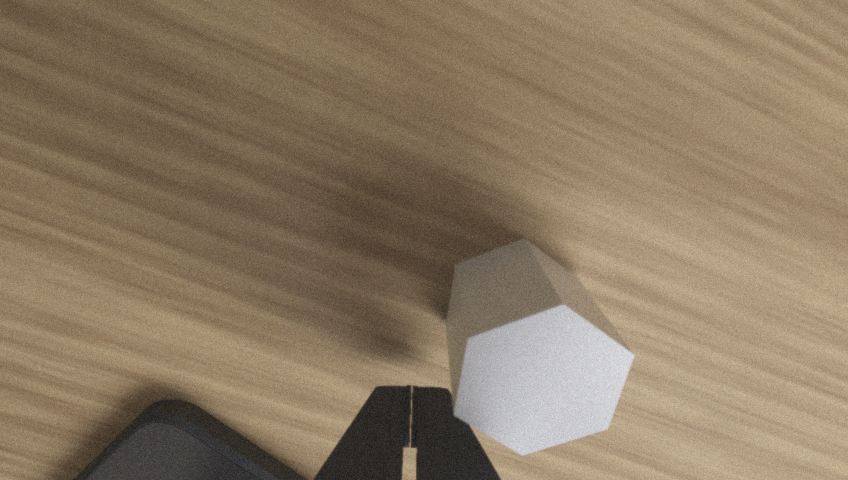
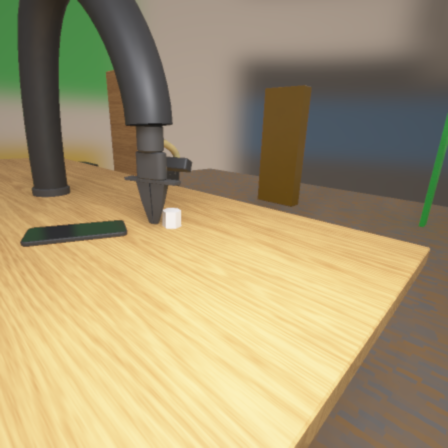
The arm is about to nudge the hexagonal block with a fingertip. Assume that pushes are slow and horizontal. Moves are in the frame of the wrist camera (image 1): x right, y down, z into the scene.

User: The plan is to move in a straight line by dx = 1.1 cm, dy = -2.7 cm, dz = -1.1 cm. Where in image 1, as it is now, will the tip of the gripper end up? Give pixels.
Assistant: [457, 295]

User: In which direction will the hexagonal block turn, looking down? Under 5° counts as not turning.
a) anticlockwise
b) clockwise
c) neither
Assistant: b
